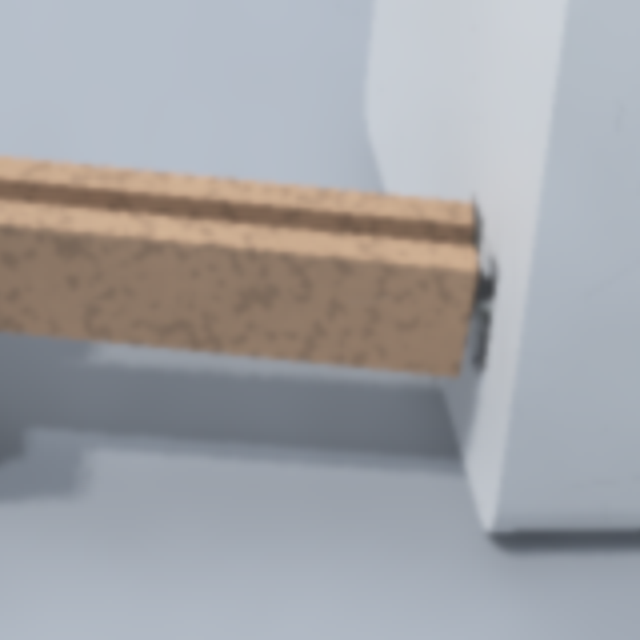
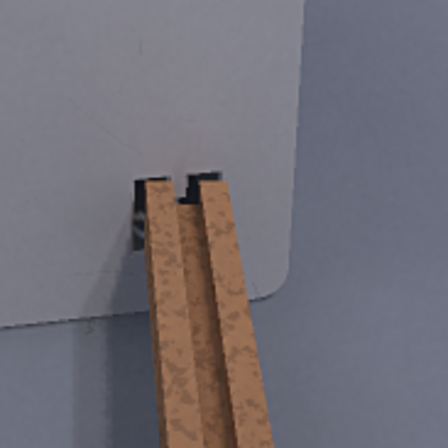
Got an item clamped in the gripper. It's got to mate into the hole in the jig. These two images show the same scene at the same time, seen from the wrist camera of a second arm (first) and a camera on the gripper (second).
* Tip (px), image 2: x=185, y=214
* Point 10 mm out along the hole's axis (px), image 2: x=198, y=290
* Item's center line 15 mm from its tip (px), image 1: x=241, y=267
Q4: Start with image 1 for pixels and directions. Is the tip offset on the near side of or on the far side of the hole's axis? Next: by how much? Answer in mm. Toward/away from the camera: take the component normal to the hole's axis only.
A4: 0.9 mm to the near side
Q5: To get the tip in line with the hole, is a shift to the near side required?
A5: No
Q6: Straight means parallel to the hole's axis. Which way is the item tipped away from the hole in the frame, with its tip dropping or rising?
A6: dropping
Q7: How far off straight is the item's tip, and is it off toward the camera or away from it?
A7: 5°, toward the camera
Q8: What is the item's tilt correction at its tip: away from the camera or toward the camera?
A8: The tip needs 5° away from the camera.
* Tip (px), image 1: x=467, y=289
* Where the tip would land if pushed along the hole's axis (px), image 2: x=183, y=208
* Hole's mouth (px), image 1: x=477, y=291
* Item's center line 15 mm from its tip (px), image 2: x=199, y=330
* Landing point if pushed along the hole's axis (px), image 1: x=480, y=289
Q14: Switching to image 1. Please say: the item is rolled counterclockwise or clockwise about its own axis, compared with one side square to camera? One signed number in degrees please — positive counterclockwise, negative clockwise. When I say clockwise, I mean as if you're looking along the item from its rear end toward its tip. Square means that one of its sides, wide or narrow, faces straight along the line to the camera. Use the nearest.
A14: -33
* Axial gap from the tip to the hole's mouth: 0.9 mm
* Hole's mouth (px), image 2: x=176, y=214
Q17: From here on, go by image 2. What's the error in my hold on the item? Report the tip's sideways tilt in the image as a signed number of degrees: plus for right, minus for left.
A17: 7°
